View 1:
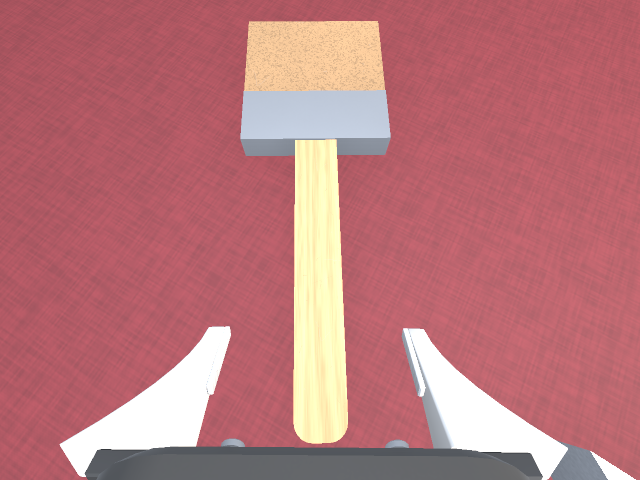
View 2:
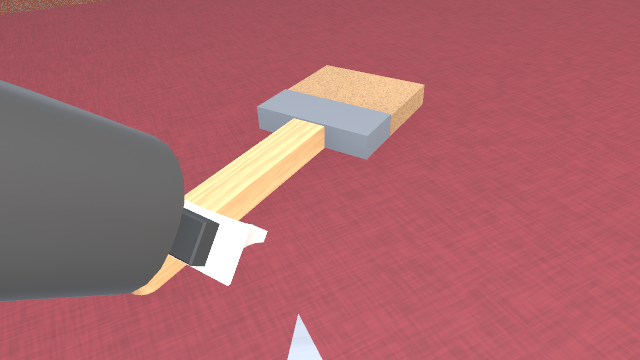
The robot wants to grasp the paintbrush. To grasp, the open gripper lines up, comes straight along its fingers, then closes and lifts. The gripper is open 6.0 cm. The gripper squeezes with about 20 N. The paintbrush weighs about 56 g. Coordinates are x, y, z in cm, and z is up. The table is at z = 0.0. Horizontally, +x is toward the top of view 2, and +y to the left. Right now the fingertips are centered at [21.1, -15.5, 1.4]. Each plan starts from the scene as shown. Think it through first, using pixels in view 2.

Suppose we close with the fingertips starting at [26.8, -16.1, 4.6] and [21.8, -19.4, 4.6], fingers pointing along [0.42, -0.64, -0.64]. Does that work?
Open fingertips: [219, 66] and [288, 116]
Their height above the table: 4.6 cm
Way in: clear.
Between the pads: nothing. They close 4.2 cm to the side of it.
Answer: No

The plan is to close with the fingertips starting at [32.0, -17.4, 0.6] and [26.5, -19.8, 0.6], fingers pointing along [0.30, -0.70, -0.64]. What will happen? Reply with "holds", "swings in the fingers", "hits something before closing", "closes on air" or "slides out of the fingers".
Open fingertips: [267, 100] and [306, 147]
Their height above the table: 0.6 cm
Way in: a finger hits the paintbrush at [288, 141].
Answer: hits something before closing

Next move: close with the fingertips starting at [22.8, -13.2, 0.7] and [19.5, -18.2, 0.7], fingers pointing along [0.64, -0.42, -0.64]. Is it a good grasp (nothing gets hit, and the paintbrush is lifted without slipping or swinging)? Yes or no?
Open fingertips: [146, 192] and [257, 243]
Their height above the table: 0.7 cm
Way in: clear.
The fingers overlap it by 1.0 cm from their tips.
Width at the pads: 1.7 cm
Once gripped, the pads press on it head-on.
Weight: about 56 g
Center of mass: [312, 129]
The pads can hold that.
Answer: Yes

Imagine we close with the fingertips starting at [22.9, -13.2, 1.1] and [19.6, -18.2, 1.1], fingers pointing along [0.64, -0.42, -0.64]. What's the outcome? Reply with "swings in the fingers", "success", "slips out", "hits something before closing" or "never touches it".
Open fingertips: [145, 184] and [257, 234]
Their height above the table: 1.1 cm
Way in: clear.
The fingers overlap it by 0.4 cm from their tips.
Width at the pads: 1.7 cm
Once gripped, the pads press on it head-on.
Weight: about 56 g
Center of mass: [312, 129]
The pads can hold that.
Answer: success
